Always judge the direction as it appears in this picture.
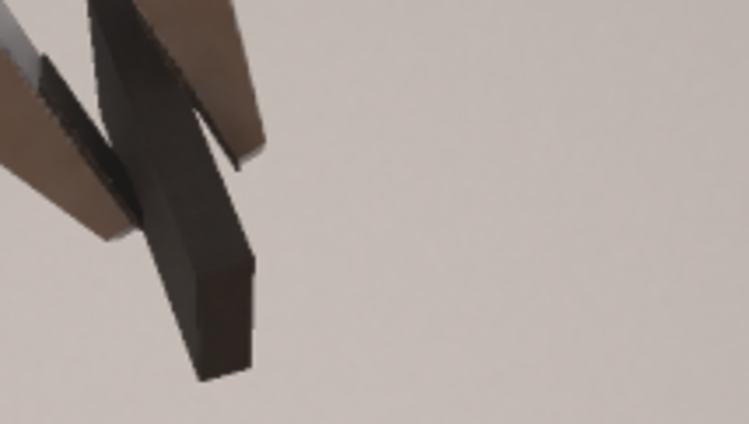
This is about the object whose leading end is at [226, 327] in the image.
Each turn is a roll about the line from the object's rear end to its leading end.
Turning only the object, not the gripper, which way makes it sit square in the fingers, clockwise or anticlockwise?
anticlockwise
